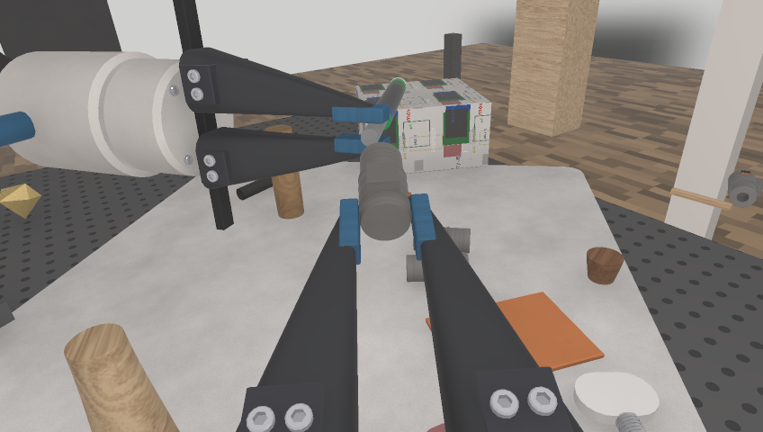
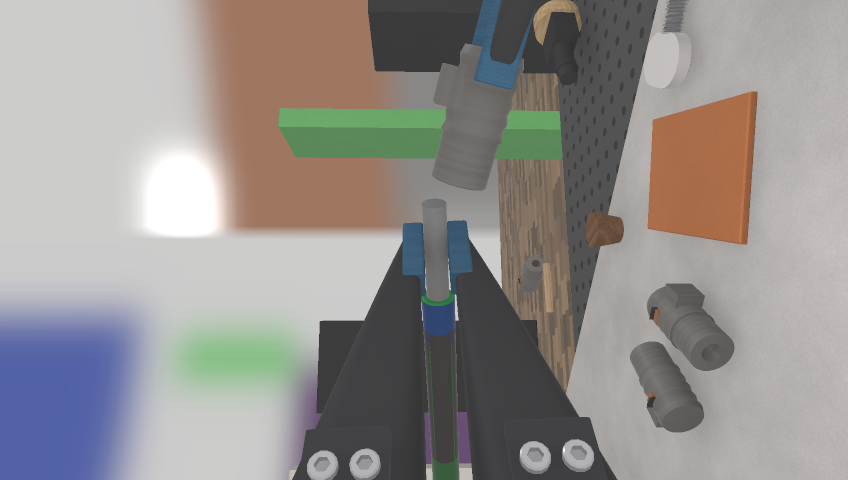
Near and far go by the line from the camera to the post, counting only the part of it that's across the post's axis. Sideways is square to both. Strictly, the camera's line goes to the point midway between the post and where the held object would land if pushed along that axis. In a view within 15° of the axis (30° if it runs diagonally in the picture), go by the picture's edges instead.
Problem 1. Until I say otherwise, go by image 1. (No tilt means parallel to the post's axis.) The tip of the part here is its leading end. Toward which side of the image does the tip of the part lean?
Left
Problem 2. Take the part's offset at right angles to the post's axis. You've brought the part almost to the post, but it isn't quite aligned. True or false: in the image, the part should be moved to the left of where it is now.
True
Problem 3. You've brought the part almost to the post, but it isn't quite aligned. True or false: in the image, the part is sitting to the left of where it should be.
False
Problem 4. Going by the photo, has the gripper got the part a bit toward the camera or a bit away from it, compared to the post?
A bit away from the camera, 5.0 mm.
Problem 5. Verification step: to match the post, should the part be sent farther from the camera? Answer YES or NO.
NO
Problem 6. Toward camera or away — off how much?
5.0 mm away from the camera.
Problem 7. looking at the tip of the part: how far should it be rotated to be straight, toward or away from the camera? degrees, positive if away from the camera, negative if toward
+12°
